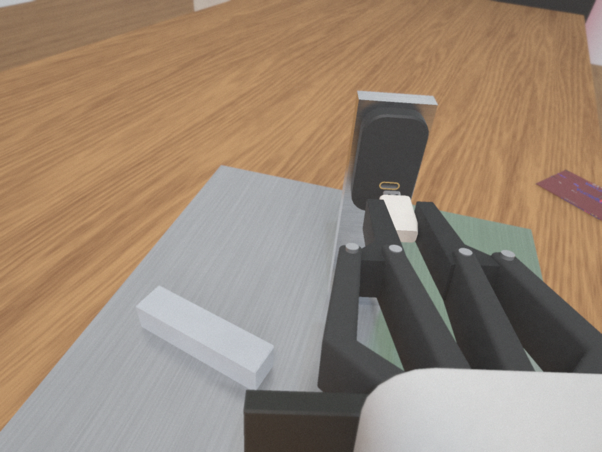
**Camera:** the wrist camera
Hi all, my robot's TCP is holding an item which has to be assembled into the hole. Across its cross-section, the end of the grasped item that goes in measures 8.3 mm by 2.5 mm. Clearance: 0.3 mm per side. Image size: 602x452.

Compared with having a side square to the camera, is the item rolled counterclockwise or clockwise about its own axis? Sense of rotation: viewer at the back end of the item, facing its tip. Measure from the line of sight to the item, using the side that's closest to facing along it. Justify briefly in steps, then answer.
Across its tip, its midline runs from [383, 192] to [399, 193]
Square to the camera, that would run from [383, 194] to [399, 190]
So it's rolled about 22° clockwise
Answer: Clockwise
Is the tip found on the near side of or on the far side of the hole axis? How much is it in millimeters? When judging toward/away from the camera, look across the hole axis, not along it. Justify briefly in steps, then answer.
Tip at [391, 192], hole at [389, 185]
Gap along the axis ≈ 8.9 mm
Pushed straight in, it lands at [389, 182]
Its miss has a component of 3.3 px to the near side
Scale that way ≈ 1.62 px/mm
Offset = 3.3 / 1.62 = 2.0 mm
Answer: 2.0 mm to the near side
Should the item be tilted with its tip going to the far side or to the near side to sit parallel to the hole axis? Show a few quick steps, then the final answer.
If it were straight, the item would be seen about 36° from end-on
It's seen about 38° from end-on
Its back end leans 38 - 36 = 2° to the far side, so its tip points to the near side
Answer: Far side
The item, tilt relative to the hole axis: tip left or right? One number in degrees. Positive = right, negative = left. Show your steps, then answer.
Tip at [391, 192]
30 mm back along its center line: [402, 234]
If it were straight, that would be at [400, 232]
The difference has a component of 0.9 px right
At about 2.37 px/mm, that's 0.9 / 2.37 = 0.4 mm
Its back end leans asin(0.4 / 30) = 1° that way, so its tip points left
Answer: -1
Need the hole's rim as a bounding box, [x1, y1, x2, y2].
[380, 182, 398, 188]
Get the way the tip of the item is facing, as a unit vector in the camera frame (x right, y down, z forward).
[0.01, -0.66, 0.75]
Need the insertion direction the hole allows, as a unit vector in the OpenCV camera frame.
[0.03, -0.64, 0.77]
